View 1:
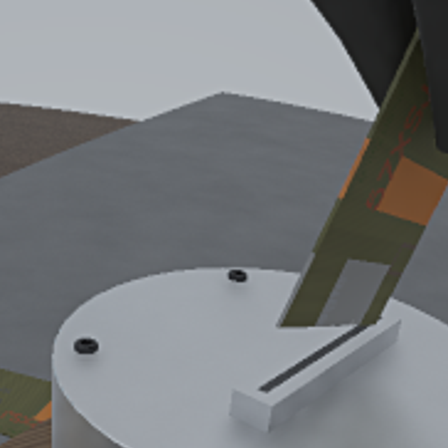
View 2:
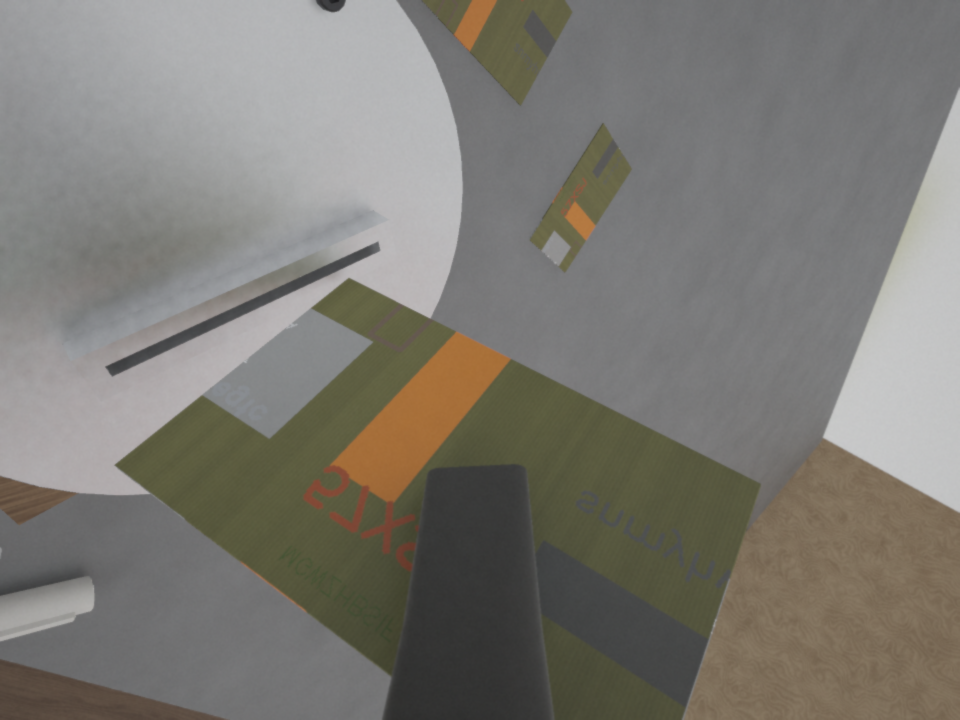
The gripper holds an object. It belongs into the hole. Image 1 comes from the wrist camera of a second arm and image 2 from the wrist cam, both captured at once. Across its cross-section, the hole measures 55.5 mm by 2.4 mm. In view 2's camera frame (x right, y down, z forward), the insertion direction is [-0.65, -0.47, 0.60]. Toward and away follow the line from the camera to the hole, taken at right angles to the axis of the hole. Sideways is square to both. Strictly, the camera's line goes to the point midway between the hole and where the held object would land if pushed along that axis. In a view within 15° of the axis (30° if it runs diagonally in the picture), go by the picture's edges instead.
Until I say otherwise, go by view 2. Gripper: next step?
Tilt the object's rear end 14° left and 15° towards the camera, pivoting on its tip. Shift the object 8.3 mm right and 1.4 mm towards the camera. Then push it straight in.
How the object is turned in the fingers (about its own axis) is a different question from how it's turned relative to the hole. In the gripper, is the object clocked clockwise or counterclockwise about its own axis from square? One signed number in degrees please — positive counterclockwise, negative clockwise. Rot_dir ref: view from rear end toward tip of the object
+2
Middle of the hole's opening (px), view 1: [326, 349]
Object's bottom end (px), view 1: [331, 325]
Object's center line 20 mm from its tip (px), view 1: [373, 243]
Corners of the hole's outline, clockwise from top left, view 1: [256, 389], [375, 314], [383, 317], [266, 393]
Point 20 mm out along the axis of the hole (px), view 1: [341, 268]
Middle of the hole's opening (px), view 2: [259, 301]
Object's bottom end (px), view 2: [249, 358]
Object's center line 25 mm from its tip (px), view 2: [356, 422]
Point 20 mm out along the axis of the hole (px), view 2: [307, 349]
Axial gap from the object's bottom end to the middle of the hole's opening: 9.8 mm
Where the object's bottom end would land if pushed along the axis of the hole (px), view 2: [228, 334]
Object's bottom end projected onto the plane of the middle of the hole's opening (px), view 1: [324, 365]
